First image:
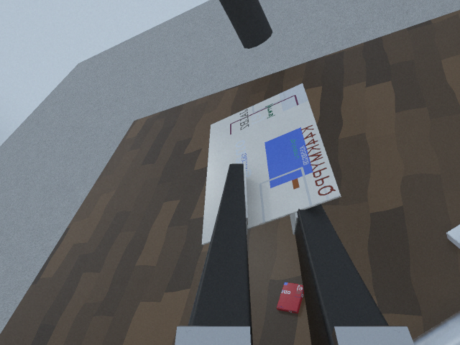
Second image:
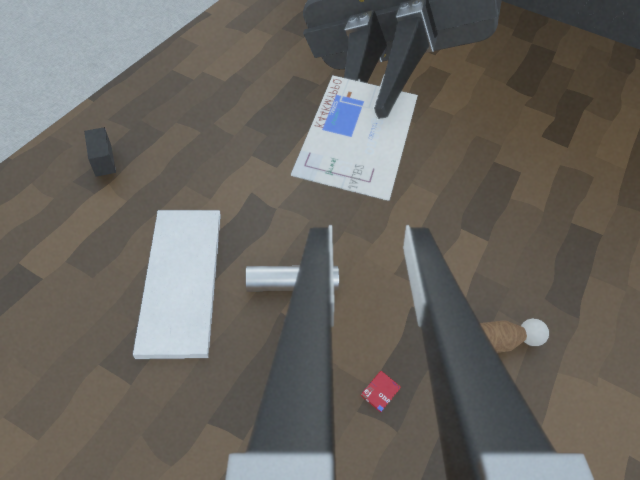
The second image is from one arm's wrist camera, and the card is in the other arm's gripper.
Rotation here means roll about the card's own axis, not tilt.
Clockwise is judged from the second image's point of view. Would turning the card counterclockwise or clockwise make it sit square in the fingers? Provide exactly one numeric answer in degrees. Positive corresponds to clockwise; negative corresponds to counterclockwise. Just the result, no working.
-27
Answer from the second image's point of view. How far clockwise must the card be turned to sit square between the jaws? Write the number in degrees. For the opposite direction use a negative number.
-27
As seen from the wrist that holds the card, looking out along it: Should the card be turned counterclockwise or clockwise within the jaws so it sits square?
clockwise
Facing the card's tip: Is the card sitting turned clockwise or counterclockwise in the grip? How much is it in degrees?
clockwise, 27°
